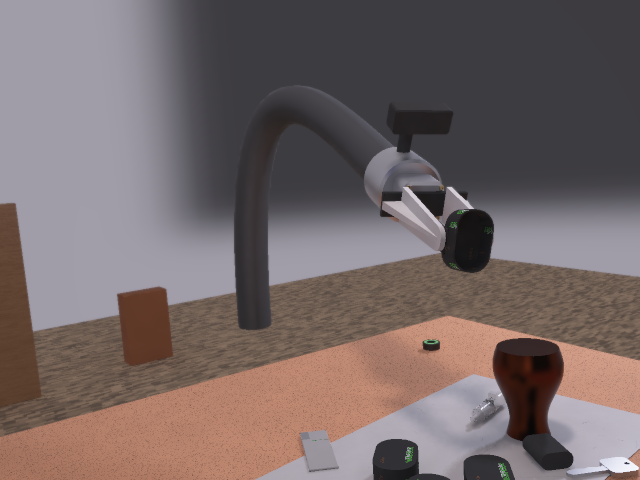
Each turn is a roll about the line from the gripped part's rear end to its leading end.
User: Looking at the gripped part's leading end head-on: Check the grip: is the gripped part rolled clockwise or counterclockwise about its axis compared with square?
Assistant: clockwise
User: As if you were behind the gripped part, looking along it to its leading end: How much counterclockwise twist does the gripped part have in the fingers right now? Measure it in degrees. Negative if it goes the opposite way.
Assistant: +9
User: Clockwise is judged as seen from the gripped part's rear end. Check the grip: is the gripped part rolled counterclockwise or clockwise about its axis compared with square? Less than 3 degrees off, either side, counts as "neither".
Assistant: counterclockwise
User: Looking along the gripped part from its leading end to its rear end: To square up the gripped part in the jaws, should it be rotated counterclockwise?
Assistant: yes
